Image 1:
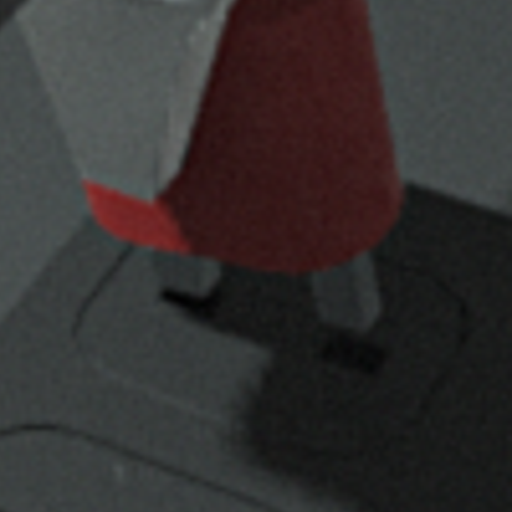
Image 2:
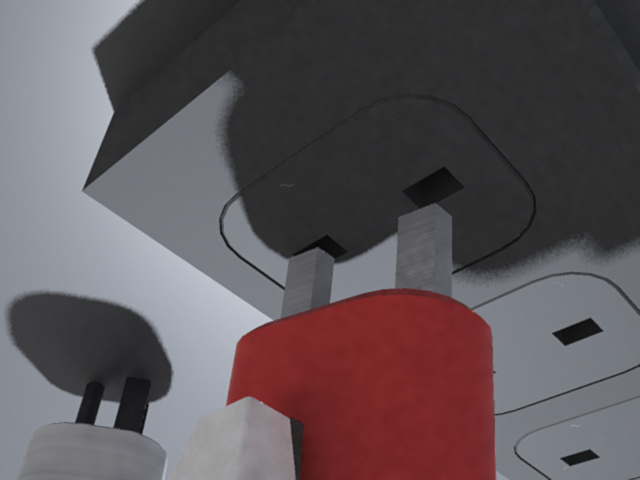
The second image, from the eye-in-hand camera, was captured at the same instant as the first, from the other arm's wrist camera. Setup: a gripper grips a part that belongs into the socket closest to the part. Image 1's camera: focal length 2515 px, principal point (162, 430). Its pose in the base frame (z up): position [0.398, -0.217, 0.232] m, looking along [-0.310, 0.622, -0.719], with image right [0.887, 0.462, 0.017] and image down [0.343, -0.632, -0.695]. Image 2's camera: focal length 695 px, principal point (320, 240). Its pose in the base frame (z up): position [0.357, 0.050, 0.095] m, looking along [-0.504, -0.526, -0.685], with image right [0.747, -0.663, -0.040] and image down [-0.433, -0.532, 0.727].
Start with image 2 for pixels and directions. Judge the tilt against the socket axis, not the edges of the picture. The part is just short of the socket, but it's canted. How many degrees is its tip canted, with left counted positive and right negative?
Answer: -4°
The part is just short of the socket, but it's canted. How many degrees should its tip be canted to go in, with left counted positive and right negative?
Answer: +4°
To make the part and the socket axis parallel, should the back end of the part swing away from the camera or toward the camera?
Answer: toward
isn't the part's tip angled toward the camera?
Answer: yes
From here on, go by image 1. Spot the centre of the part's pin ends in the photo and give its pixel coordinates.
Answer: (269, 300)
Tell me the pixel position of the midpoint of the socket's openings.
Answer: (272, 324)
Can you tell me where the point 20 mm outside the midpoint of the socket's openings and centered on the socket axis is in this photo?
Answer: (281, 200)
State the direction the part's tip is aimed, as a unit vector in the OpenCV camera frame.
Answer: [0.21, 0.67, 0.72]
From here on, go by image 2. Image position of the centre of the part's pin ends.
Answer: (364, 236)
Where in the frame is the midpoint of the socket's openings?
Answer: (373, 222)
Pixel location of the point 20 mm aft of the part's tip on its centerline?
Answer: (354, 361)
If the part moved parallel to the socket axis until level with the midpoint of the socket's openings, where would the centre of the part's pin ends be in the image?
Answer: (364, 222)
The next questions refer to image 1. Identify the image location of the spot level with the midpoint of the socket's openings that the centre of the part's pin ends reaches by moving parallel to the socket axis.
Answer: (268, 317)
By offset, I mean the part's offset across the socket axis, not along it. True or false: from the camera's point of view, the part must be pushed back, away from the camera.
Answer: False
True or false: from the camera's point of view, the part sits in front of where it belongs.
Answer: False
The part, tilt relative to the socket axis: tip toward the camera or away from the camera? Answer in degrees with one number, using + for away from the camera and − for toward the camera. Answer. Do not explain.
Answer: 2
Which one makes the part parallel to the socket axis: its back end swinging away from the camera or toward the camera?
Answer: away
